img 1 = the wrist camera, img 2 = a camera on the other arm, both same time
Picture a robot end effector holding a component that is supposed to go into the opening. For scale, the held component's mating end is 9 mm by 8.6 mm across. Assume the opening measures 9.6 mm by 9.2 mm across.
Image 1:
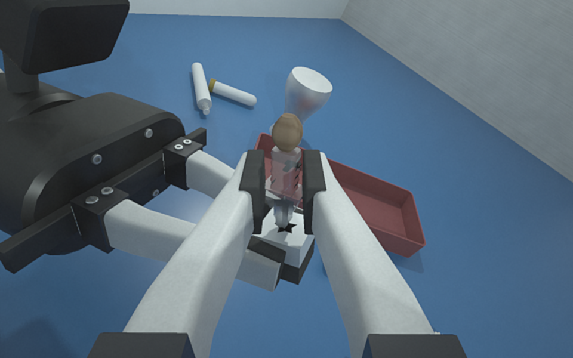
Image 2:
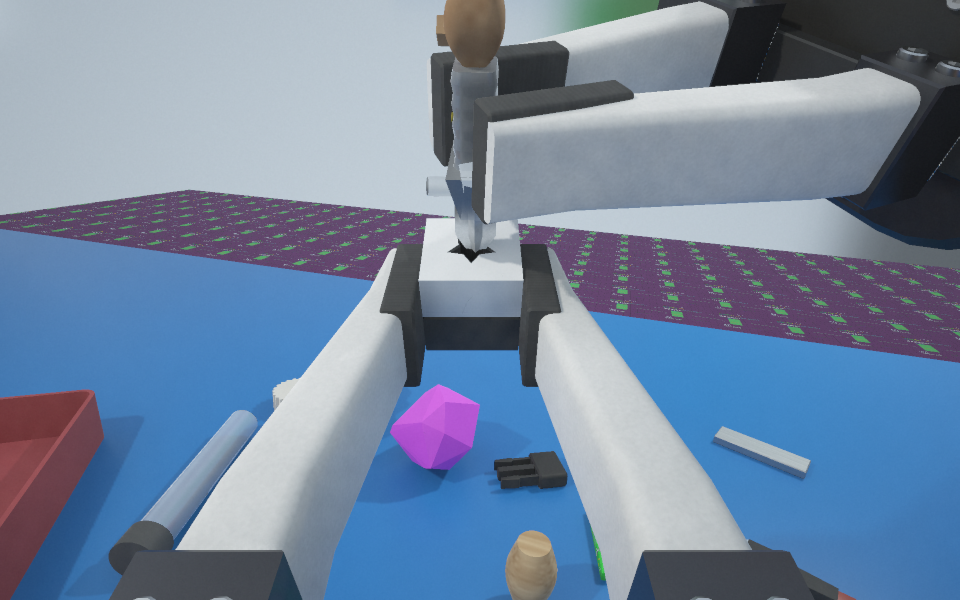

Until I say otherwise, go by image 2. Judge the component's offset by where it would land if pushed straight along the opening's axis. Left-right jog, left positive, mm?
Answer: 1.0 mm

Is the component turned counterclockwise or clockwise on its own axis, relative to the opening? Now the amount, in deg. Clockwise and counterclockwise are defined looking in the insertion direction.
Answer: 3° clockwise

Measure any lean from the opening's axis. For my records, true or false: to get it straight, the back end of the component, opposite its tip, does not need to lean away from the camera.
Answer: True

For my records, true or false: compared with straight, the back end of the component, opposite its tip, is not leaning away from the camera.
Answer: False

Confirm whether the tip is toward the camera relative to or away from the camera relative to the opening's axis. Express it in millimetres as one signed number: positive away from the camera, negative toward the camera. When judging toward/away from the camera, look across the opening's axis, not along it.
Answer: -1.3

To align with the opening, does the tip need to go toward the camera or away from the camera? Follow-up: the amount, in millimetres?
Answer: 1.3 mm away
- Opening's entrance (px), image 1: [285, 226]
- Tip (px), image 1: [282, 225]
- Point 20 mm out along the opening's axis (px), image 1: [285, 191]
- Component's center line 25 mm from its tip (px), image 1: [284, 180]
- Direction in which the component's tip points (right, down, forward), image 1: [-0.05, 0.84, 0.55]
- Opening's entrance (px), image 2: [471, 247]
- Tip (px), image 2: [476, 246]
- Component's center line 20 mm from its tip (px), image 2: [475, 166]
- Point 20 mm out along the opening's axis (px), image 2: [470, 170]
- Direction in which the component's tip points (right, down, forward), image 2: [0.00, 0.75, 0.66]
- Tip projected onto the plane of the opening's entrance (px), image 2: [476, 250]
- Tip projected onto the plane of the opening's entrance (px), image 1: [282, 227]
